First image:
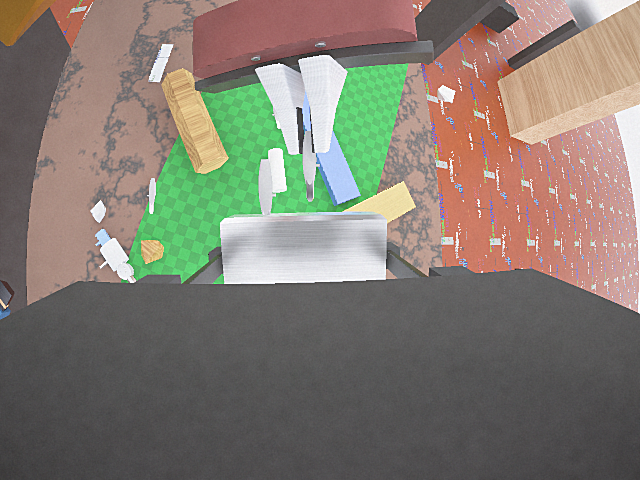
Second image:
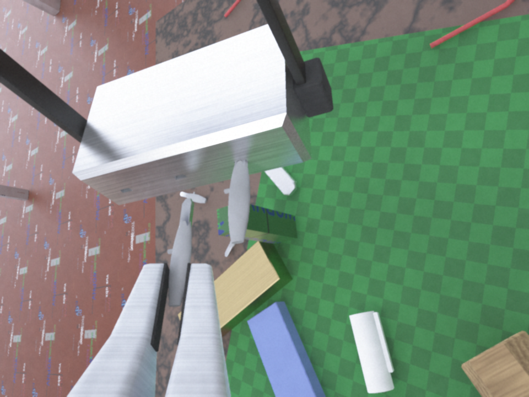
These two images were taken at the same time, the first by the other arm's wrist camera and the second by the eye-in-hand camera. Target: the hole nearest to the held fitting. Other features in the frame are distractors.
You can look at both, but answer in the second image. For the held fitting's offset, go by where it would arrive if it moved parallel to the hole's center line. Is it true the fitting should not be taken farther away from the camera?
Yes
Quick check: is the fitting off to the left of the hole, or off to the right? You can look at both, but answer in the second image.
It's off to the right.
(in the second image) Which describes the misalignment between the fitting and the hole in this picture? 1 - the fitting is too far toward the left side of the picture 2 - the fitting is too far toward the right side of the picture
2
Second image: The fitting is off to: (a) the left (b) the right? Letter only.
b
